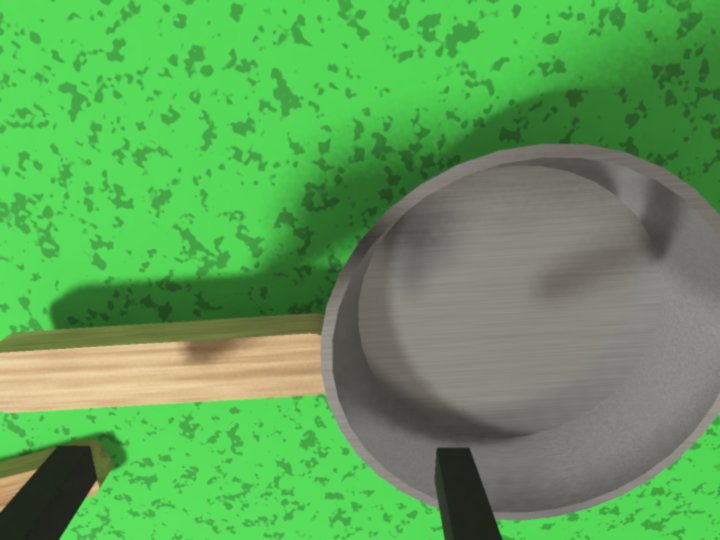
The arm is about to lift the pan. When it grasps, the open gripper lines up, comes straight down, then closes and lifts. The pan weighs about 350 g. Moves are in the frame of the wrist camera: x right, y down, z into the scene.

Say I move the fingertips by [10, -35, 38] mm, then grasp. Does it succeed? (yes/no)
no

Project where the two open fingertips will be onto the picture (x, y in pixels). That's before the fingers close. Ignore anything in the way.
[183, 312] and [451, 313]

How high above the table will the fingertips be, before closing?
17 mm
